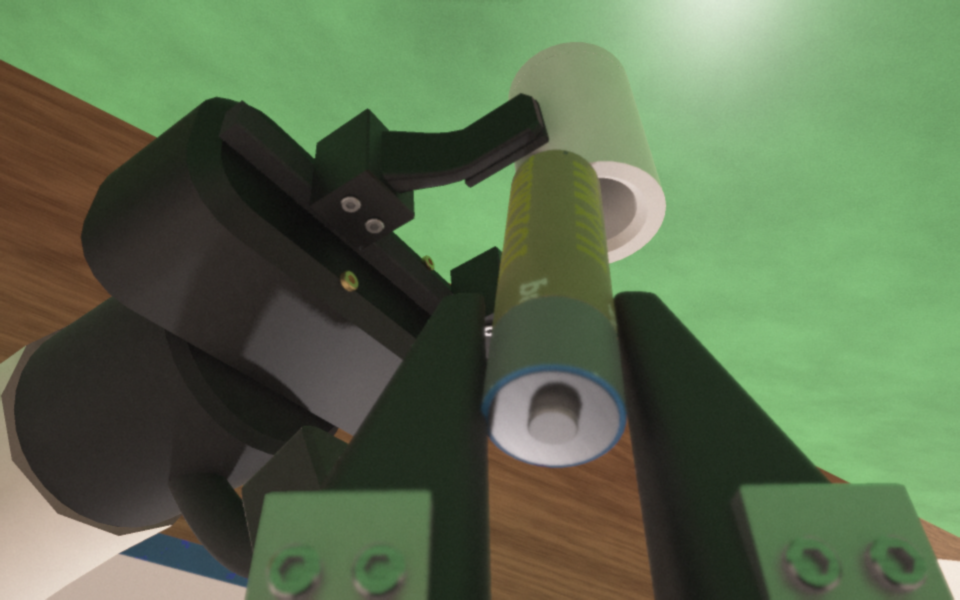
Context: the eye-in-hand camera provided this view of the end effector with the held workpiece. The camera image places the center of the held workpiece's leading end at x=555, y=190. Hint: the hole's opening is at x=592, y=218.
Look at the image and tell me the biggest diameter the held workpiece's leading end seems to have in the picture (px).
90 px
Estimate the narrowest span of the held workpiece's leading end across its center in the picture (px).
80 px
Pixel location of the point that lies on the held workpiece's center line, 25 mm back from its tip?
x=554, y=254
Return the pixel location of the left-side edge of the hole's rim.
x=547, y=227
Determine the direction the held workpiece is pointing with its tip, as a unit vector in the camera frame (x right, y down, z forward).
[0.10, -0.58, 0.81]
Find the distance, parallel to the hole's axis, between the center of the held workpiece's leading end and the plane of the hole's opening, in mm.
3.8 mm
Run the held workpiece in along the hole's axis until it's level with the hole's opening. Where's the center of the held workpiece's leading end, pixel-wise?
x=553, y=178
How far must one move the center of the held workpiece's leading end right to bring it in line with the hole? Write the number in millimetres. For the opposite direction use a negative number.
6.7
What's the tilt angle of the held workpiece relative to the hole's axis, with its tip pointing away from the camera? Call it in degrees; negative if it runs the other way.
16
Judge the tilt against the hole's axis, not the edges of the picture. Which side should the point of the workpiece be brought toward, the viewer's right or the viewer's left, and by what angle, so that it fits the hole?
The viewer's left, 4°
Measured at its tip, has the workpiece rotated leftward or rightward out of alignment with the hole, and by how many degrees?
Rightward, 4°
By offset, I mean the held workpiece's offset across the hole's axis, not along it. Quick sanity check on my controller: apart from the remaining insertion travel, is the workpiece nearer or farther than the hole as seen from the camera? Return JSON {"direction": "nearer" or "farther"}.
{"direction": "nearer"}
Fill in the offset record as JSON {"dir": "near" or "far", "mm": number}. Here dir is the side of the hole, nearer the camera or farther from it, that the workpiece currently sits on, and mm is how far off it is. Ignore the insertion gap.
{"dir": "near", "mm": 13.8}
